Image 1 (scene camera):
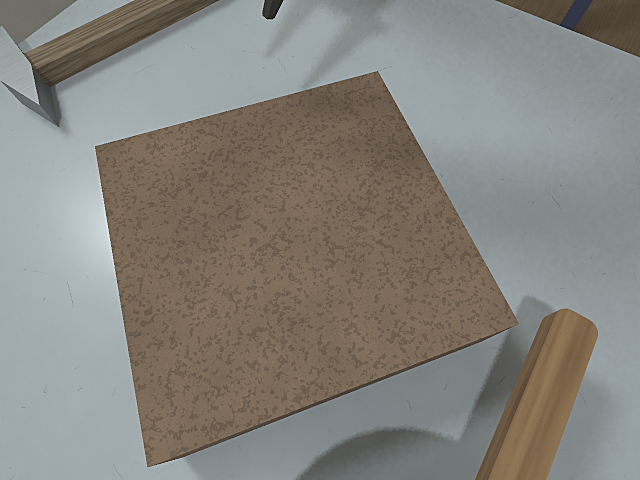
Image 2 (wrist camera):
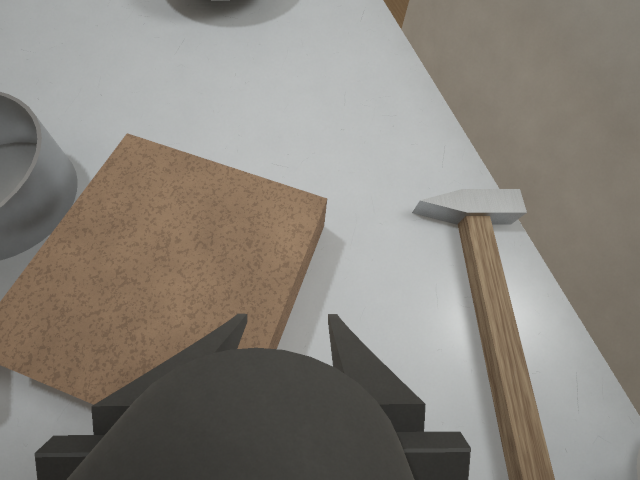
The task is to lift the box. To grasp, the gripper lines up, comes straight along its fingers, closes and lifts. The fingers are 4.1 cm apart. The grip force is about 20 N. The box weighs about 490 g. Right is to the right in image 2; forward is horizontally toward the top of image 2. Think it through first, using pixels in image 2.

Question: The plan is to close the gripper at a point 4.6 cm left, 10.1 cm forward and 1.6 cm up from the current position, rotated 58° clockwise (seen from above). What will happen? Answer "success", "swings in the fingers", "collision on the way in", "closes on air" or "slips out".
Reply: Open fingertips: (199, 112) and (229, 161)
Their height above the table: 13.6 cm
Way in: clear.
Between the pads: nothing. They close 9.4 cm short of it.
Answer: closes on air
